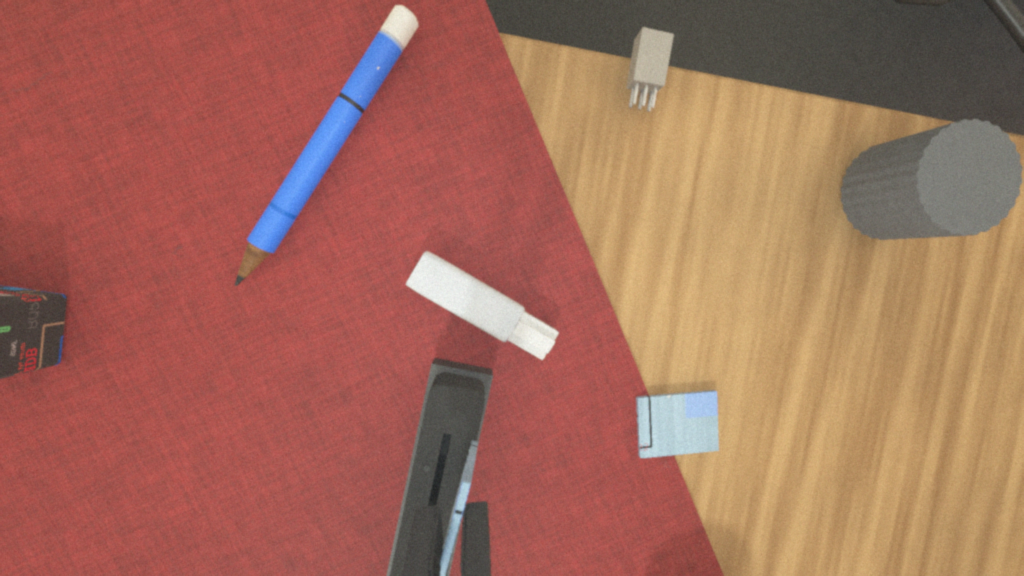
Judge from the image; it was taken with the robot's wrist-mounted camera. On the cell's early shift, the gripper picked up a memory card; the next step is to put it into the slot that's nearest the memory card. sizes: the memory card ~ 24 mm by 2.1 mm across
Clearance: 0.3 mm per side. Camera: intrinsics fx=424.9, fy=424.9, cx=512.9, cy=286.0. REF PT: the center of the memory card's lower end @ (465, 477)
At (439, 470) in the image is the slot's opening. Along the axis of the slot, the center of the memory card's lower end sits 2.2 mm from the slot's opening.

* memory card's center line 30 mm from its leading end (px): (454, 526)
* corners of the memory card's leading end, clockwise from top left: (472, 440), (478, 441), (457, 515), (451, 513)
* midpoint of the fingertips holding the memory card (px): (453, 520)
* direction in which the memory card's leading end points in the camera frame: [-0.02, 0.04, 1.00]
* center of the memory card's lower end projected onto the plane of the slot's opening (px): (465, 474)
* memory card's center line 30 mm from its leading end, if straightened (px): (460, 538)
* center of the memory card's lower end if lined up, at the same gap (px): (439, 473)

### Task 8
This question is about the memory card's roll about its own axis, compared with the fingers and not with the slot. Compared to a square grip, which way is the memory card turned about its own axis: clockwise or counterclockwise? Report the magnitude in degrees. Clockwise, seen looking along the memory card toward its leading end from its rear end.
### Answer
clockwise, 19.1°

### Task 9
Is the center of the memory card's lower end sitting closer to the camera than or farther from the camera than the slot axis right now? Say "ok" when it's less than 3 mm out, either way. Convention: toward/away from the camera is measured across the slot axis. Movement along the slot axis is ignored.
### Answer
ok

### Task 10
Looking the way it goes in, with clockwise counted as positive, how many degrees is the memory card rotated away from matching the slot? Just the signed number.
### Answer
+3.6

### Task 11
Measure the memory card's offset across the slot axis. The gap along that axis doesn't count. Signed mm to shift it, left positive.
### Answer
8.4 mm

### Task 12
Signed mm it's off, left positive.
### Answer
-8.4 mm

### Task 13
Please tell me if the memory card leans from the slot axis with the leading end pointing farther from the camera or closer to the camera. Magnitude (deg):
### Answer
farther, 5.6°

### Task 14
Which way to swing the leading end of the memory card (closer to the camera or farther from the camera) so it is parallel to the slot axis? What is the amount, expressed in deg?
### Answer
closer, 5.6°
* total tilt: 6.7°
